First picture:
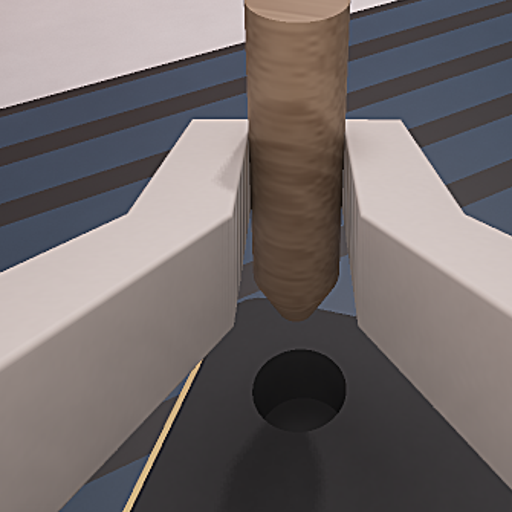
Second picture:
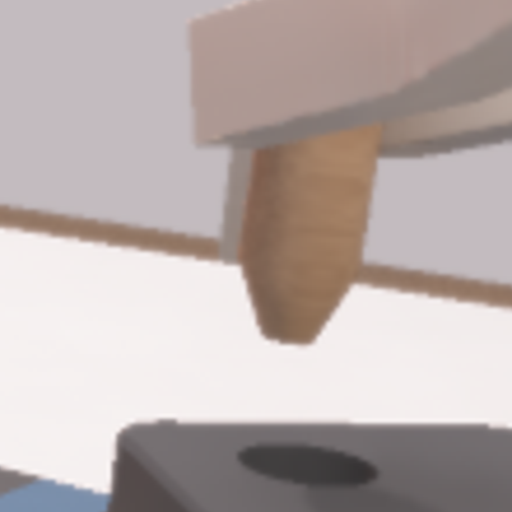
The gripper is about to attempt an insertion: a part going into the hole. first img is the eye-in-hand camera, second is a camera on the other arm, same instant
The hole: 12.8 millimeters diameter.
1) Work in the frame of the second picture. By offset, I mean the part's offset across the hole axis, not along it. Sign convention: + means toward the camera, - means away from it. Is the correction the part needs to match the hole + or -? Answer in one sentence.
The correction is +.
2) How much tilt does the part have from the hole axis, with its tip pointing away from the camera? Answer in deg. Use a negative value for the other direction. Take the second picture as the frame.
-2
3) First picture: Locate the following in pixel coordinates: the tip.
[296, 307]
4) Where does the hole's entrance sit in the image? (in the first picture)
[299, 388]
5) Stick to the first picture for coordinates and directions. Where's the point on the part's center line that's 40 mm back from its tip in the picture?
[297, 48]
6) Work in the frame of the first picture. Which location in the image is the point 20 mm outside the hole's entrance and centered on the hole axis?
[293, 282]
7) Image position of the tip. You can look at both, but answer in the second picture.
[286, 339]
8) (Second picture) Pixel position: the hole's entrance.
[307, 464]
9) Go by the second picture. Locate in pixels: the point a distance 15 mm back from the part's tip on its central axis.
[312, 175]
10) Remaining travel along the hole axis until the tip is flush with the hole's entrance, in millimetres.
10 mm
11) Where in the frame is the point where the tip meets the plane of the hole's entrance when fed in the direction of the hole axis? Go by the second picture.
[273, 449]
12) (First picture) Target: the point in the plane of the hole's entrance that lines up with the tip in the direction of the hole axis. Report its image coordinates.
[299, 358]
